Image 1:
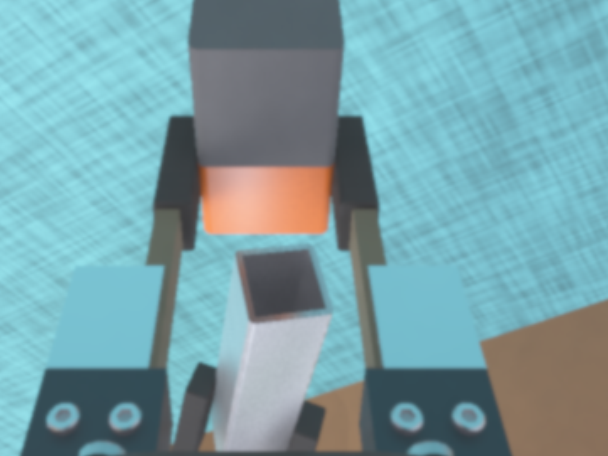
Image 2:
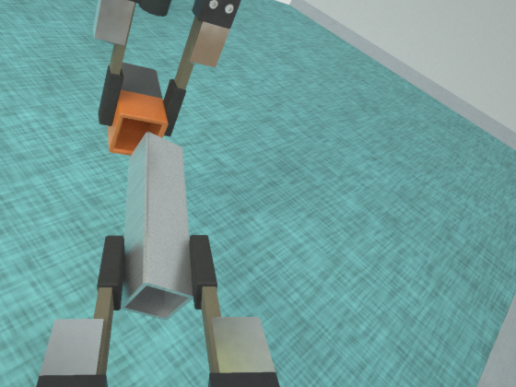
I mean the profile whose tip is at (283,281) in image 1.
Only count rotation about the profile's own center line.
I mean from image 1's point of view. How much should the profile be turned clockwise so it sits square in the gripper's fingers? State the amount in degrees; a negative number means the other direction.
29

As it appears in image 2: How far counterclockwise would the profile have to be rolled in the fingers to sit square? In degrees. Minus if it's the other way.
29

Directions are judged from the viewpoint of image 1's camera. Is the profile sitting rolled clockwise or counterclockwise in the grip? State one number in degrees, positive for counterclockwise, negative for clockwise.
29
